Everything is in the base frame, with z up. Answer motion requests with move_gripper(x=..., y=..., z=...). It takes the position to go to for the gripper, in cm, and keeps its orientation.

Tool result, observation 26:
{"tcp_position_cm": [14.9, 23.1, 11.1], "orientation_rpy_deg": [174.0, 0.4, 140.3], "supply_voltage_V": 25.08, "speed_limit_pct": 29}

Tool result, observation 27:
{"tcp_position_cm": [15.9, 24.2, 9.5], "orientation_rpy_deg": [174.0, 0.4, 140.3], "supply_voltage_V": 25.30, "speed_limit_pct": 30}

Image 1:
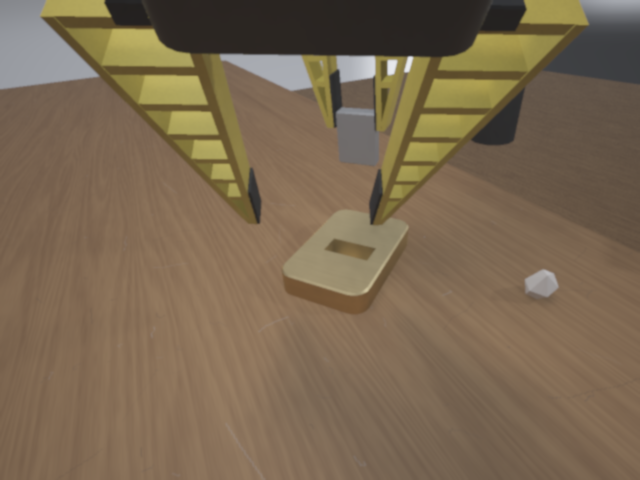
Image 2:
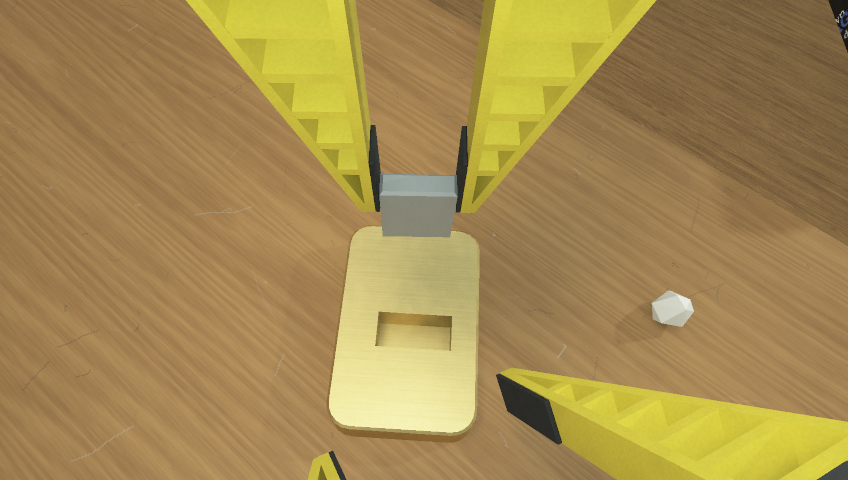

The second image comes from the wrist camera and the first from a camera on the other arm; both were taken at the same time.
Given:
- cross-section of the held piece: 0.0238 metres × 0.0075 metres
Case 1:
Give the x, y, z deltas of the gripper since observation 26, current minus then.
[1.0, 1.1, -1.6]
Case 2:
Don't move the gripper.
move_gripper(x=15.9, y=24.2, z=9.5)
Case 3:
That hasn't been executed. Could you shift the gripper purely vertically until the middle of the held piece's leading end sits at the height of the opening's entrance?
move_gripper(x=15.9, y=24.2, z=4.0)
